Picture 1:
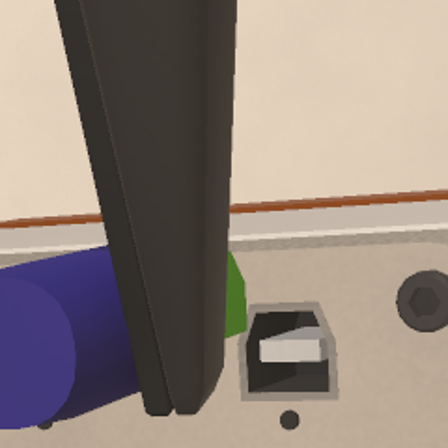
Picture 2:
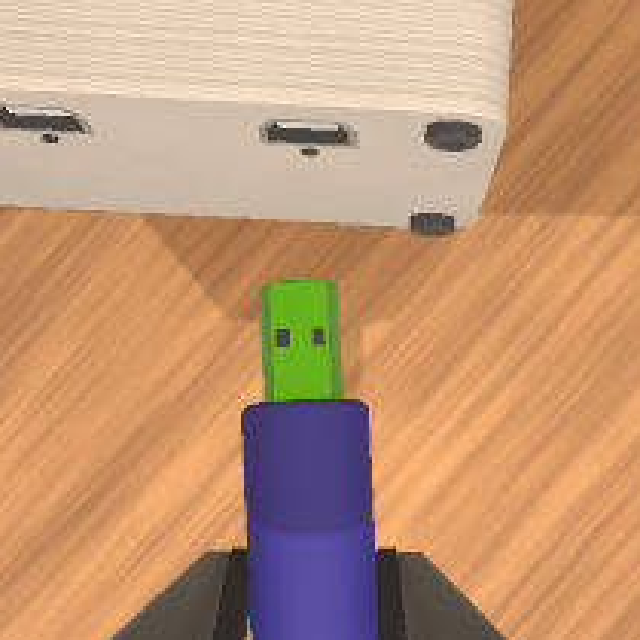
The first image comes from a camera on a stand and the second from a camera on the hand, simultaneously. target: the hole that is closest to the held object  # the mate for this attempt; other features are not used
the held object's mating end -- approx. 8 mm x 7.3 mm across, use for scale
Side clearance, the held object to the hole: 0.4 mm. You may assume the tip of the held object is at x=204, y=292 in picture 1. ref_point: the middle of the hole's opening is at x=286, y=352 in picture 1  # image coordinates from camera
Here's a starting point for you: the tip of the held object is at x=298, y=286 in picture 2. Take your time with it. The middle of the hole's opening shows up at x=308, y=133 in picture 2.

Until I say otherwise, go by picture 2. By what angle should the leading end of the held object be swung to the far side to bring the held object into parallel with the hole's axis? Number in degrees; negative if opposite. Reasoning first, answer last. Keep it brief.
If it were straight, the held object would be seen about 80° from end-on
It's seen about 79° from end-on
Its tail end leans 80 - 79 = 1° to the near side, so its leading end points to the far side
Answer: -1
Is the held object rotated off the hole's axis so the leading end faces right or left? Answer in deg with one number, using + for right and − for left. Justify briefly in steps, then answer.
Leading end at x=298, y=286
30 mm back along its center line: x=312, y=585
If it were straight, that would be at x=282, y=584
The difference has a component of 30.5 px right
At about 10.0 px/mm, that's 30.5 / 10.0 = 3.0 mm
Its tail end leans asin(3.0 / 30) = 6° that way, so its leading end points left
Answer: -6
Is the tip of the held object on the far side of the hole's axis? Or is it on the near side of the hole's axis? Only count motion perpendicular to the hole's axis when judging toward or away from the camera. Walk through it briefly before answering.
Picture 2: leading end at x=298, y=286, hole at x=308, y=133
Picture 1: leading end at x=204, y=292, hole at x=286, y=352
Let g be the gap along the axis, d the offset away from picture 2's camera, and s the offset to the right in picture 2
s ≈ -0.1 mm
In picture 2 it looks 15.0 mm out along the axis: 0.96 g + 0.27 d = 15.0
In picture 1 it looks -7.6 mm across the axis (down is positive): 0.95 d + 0.31 s = -7.6
Solving: g = 17.9 mm, d = -8.0 mm
Answer: Near side
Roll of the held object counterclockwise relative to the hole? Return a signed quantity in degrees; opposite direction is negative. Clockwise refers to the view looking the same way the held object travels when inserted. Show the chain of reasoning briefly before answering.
Across its leading end, its midline runs from x=259, y=288 to x=338, y=284
Matched to the hole, that would run from x=259, y=288 to x=338, y=284
So it's rolled about 0°
Answer: 0
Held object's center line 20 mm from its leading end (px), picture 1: x=121, y=317
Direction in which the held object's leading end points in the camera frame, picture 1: [0.46, -0.21, 0.86]
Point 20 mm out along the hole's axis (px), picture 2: x=297, y=321
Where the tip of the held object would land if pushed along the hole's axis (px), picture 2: x=308, y=111
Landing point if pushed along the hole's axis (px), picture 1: x=284, y=272
